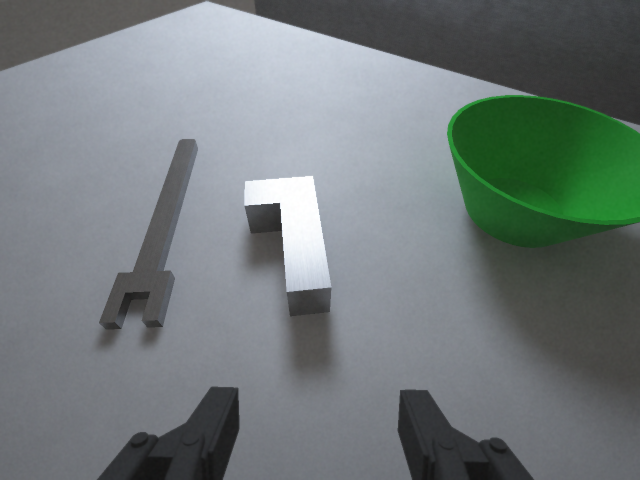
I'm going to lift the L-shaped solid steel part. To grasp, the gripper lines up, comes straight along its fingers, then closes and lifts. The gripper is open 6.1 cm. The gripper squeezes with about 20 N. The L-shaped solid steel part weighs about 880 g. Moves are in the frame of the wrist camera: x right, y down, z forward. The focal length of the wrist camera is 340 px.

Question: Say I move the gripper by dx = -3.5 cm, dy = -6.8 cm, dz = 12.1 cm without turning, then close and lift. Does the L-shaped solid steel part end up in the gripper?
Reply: No
